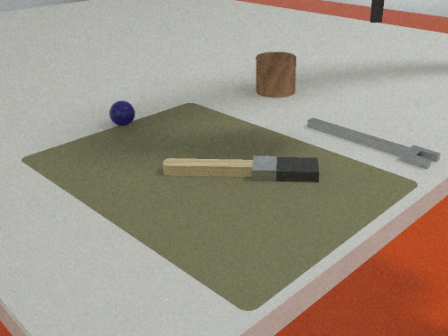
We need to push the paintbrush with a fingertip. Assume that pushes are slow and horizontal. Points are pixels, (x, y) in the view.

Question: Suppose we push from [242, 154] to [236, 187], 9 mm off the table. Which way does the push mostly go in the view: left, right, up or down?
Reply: down

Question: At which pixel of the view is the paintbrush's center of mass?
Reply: [251, 168]

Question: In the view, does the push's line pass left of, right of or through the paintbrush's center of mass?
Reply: Left of it

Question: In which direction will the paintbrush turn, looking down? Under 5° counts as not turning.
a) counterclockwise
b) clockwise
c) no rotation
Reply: a
